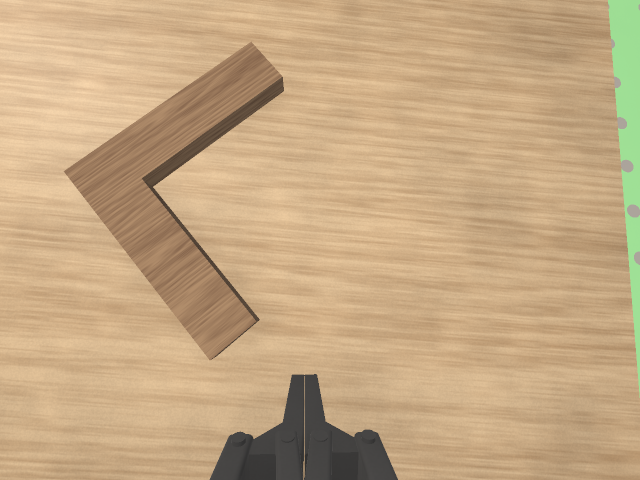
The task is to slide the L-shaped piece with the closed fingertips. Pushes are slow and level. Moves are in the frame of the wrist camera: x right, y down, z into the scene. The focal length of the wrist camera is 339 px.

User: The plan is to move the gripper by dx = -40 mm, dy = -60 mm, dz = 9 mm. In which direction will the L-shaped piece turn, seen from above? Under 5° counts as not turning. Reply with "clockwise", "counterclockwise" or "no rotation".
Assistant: no rotation
